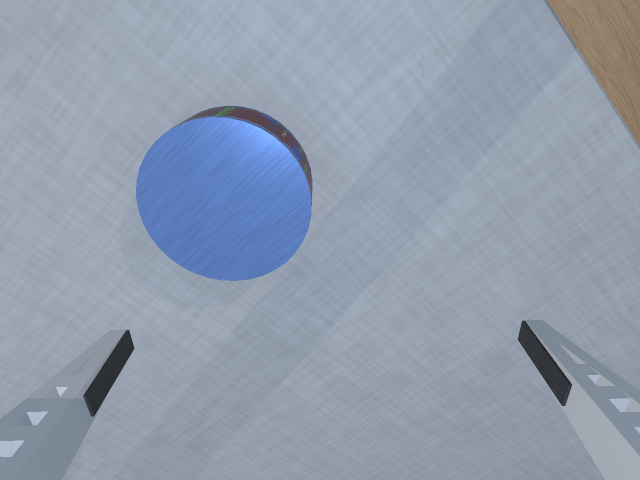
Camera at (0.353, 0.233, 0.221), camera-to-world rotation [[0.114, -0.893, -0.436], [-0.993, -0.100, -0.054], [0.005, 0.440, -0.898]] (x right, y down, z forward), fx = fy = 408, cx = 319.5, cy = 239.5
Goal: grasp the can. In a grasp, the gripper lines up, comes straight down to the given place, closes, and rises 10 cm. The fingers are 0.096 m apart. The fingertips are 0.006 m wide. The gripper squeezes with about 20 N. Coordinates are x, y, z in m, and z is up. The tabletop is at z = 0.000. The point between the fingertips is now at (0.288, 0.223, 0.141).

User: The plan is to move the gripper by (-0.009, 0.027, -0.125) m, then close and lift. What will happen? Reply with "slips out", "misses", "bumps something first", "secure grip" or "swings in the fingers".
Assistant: bumps something first
